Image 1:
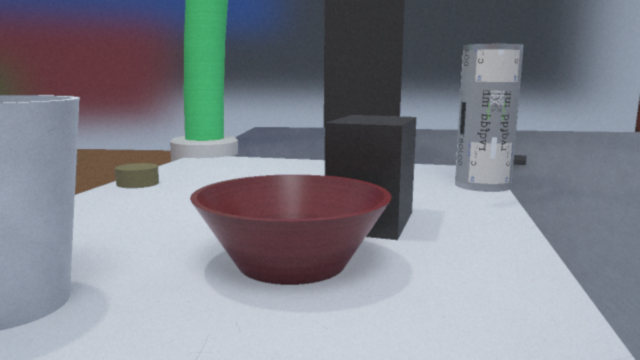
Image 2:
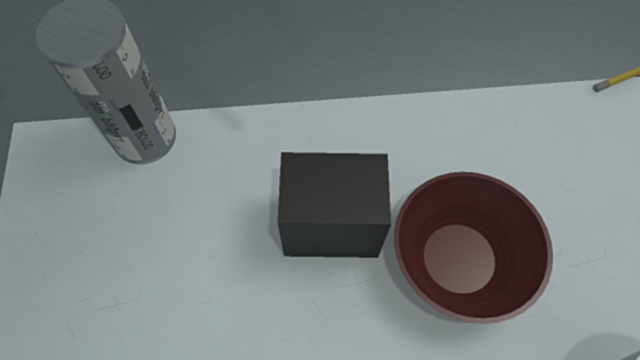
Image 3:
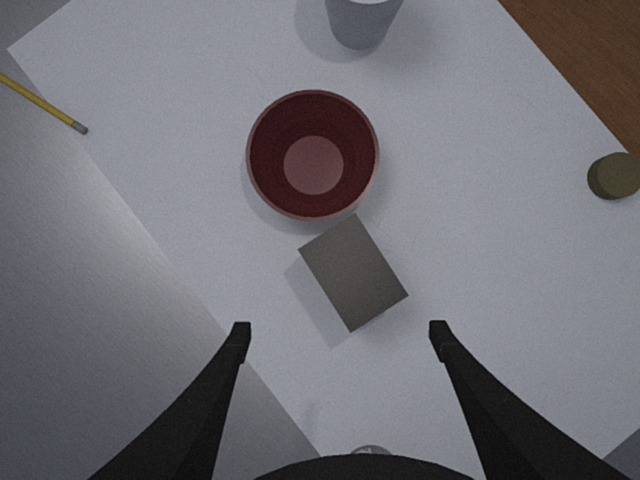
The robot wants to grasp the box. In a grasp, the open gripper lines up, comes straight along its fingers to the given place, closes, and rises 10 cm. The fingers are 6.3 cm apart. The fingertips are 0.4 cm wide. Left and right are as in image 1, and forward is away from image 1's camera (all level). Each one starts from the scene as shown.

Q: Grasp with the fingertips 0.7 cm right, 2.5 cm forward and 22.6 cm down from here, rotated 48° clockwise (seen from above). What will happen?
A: A finger hits the box on the way in.

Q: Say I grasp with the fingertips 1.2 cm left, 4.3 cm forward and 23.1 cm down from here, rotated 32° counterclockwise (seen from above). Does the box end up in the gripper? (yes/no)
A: no

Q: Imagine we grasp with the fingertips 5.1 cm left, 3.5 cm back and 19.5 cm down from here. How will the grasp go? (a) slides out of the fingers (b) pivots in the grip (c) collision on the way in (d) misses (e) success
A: a

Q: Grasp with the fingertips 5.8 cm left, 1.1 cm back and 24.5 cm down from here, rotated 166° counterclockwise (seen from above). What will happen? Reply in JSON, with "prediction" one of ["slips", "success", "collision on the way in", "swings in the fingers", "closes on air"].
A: {"prediction": "collision on the way in"}

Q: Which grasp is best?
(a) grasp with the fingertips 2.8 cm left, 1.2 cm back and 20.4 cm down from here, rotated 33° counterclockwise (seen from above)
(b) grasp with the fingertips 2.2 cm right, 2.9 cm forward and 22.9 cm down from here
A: (a)

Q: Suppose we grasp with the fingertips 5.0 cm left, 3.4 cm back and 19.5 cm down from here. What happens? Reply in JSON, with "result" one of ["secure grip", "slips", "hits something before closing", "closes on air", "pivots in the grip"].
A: {"result": "slips"}

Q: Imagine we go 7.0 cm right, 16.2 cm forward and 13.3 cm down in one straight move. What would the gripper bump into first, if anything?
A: The can

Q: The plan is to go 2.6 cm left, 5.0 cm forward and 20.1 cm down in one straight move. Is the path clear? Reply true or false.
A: false

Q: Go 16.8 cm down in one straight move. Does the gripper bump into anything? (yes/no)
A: no

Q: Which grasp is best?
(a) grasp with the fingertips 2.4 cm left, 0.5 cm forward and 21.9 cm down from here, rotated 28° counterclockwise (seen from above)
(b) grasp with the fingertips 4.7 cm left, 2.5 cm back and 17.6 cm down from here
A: (a)

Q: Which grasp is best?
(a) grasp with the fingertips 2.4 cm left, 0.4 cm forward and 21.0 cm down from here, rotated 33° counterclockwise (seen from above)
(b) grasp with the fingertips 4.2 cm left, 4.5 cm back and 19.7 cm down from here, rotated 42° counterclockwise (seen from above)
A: (a)
